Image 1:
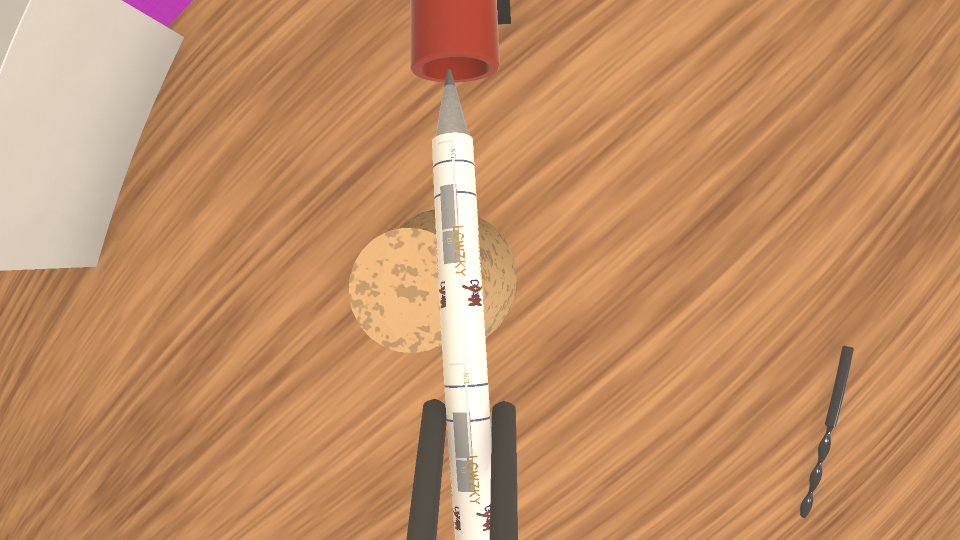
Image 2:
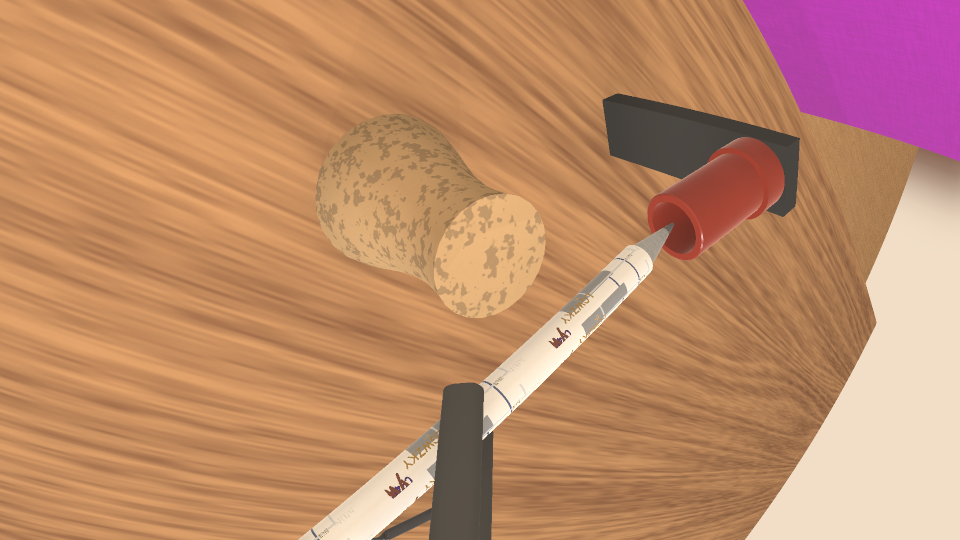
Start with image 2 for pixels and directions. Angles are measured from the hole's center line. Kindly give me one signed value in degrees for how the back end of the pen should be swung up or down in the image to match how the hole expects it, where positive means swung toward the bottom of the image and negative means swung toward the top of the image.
-8°

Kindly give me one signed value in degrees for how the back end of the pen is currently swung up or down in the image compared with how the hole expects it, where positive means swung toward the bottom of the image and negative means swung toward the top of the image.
+8°

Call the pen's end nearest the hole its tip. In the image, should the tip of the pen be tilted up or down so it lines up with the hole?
down

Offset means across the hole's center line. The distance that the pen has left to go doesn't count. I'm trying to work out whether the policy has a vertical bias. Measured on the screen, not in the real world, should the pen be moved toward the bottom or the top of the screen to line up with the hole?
Bottom

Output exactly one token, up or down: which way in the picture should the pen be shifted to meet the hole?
down

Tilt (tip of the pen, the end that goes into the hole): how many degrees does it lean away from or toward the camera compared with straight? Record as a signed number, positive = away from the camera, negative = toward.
5°

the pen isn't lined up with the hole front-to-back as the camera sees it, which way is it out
forward, toward the camera
